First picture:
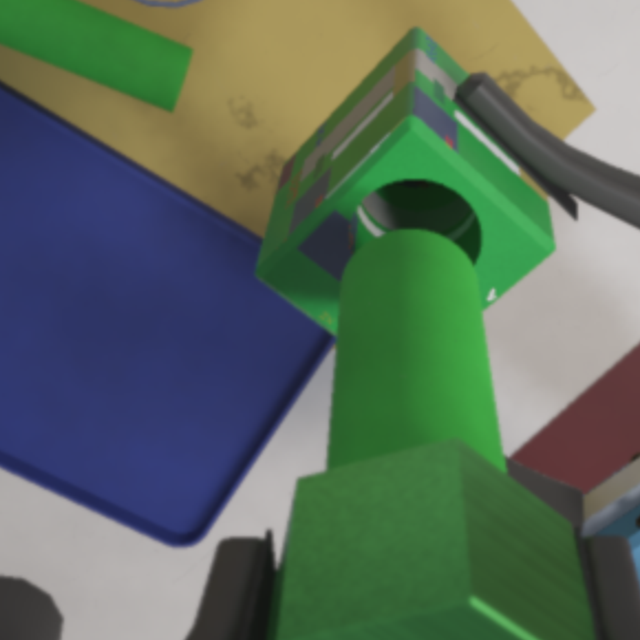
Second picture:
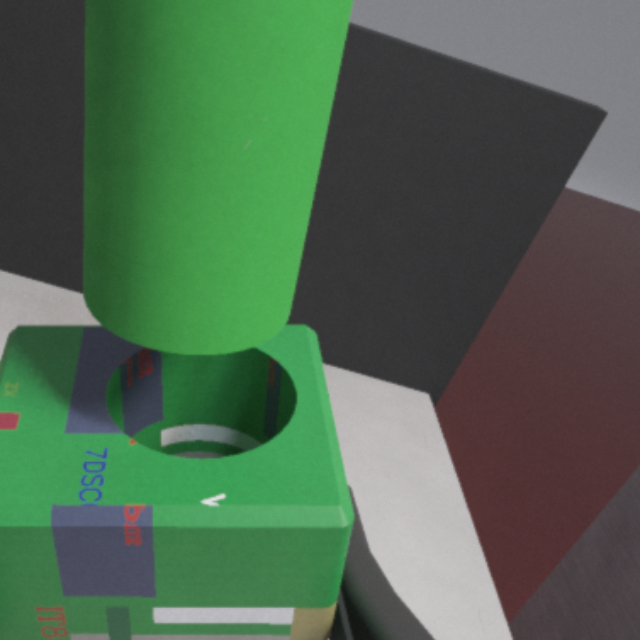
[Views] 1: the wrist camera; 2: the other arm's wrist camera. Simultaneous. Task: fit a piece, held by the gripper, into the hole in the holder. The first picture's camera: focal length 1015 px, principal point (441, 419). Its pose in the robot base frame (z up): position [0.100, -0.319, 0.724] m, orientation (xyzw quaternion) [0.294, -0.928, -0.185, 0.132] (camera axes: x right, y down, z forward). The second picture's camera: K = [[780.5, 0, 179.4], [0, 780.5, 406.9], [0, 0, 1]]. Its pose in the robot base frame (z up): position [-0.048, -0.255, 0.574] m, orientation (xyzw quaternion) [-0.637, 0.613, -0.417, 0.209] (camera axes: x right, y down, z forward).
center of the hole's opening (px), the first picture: (415, 239)
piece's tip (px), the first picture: (409, 293)
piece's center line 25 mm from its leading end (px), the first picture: (411, 357)
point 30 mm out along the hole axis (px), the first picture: (412, 318)
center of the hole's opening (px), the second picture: (201, 392)
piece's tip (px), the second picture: (187, 295)
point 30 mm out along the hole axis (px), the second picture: (203, 210)
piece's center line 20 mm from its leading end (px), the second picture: (202, 151)
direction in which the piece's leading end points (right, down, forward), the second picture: [-0.08, 0.78, 0.63]
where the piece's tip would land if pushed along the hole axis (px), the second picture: (187, 395)
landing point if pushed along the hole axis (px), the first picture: (411, 247)

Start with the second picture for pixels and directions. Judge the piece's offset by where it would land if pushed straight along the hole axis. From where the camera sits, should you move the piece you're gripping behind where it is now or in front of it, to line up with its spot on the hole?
Behind

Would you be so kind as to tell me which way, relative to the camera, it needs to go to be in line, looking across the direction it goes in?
Away from the camera

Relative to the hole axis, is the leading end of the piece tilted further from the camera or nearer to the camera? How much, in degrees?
2° nearer

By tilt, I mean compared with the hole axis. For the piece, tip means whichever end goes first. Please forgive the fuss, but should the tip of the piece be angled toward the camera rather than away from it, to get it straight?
No

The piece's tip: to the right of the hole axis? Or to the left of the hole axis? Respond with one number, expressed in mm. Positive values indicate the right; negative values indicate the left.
-2.1

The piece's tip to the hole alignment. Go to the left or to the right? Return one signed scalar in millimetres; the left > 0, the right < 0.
-2.1

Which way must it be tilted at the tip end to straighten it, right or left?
right

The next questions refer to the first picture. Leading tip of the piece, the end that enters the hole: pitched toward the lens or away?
Away

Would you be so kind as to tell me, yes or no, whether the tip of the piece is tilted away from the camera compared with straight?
Yes

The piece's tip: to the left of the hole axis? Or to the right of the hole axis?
left
